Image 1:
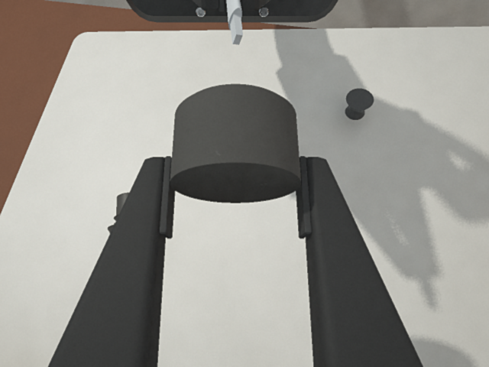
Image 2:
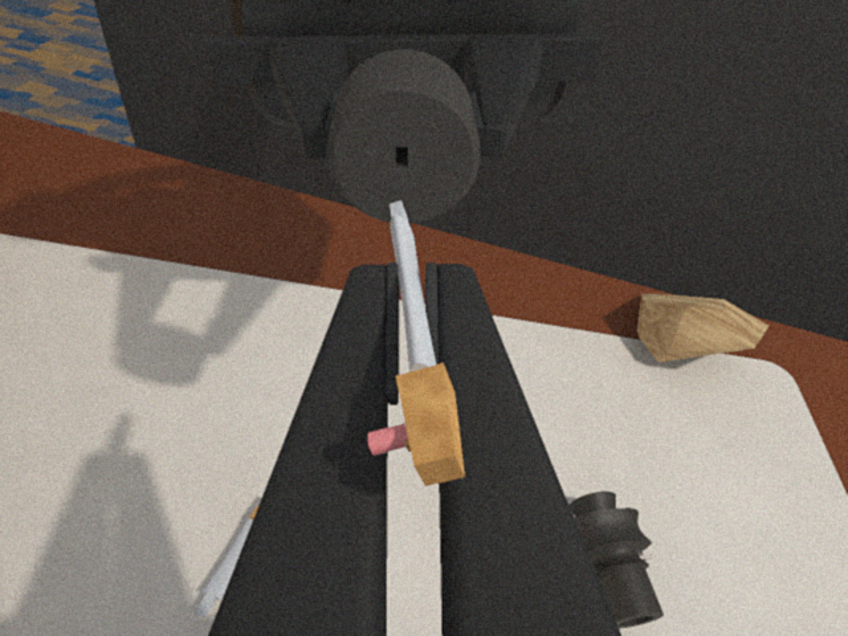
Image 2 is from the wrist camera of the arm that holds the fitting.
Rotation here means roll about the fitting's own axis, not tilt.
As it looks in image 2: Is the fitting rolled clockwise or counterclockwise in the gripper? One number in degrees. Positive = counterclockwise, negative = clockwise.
16
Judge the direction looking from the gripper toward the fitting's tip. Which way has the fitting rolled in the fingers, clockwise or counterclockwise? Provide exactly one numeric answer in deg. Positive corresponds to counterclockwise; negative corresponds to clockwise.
16
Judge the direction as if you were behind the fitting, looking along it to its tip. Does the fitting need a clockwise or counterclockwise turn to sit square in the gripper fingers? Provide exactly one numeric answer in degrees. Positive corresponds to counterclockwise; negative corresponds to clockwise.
-16
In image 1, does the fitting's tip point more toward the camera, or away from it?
Toward
